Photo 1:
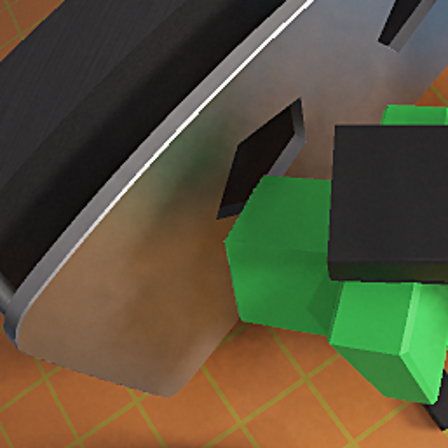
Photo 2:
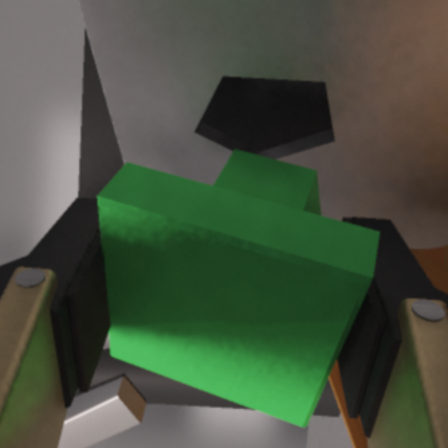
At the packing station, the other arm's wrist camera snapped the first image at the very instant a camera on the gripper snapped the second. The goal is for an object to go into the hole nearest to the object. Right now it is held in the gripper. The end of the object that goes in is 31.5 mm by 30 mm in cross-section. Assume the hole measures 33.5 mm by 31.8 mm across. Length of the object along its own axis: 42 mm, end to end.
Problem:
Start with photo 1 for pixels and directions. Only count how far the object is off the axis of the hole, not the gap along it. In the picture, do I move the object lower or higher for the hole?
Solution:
Move it higher in the picture.
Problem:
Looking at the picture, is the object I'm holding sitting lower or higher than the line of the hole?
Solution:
lower
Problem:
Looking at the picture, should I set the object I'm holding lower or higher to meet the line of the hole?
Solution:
higher
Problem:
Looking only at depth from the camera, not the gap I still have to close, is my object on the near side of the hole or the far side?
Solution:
It's on the near side.
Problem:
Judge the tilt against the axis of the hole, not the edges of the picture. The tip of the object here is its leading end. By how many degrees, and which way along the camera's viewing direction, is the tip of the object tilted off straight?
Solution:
10° away from the camera
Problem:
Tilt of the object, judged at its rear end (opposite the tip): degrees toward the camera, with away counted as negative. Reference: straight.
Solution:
10°
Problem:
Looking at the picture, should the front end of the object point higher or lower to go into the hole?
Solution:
higher
